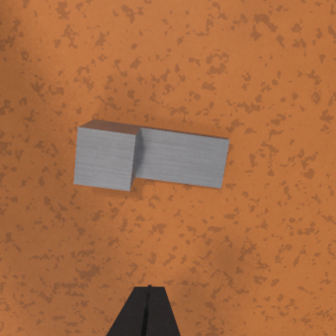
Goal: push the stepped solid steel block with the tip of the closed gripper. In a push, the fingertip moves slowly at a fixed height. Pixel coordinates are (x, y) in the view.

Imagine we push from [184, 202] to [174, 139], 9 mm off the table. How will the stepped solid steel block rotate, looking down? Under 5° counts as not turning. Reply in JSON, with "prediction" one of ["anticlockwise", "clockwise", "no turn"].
{"prediction": "anticlockwise"}
